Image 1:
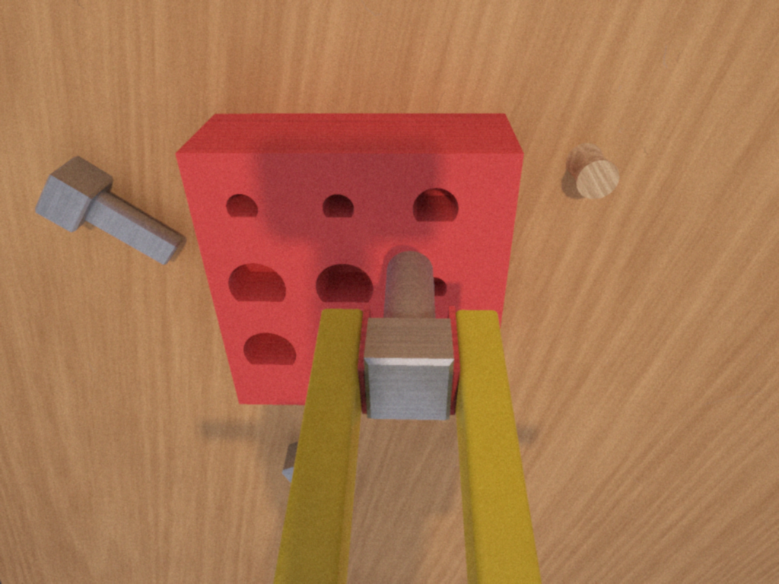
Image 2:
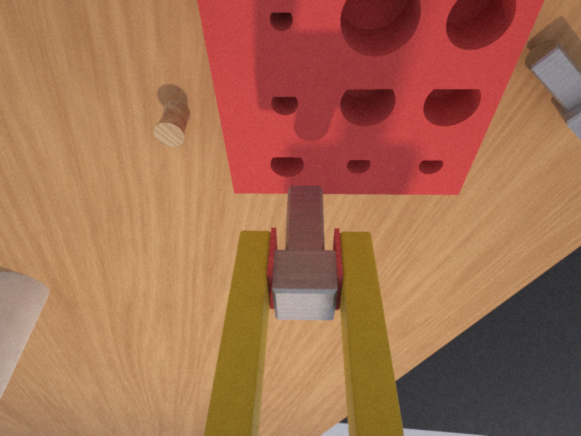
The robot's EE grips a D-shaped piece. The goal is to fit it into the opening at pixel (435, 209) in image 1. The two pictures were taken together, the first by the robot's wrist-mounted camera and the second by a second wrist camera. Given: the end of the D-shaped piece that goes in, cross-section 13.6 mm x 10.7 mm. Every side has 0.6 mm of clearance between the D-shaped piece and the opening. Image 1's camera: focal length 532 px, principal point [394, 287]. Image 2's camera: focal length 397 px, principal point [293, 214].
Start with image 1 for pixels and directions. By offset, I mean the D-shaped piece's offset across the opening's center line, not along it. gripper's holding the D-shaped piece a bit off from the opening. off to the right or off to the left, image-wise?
to the left
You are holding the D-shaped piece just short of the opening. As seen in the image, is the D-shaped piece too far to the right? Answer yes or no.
No
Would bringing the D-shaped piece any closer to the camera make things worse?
No
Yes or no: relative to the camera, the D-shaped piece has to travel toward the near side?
Yes
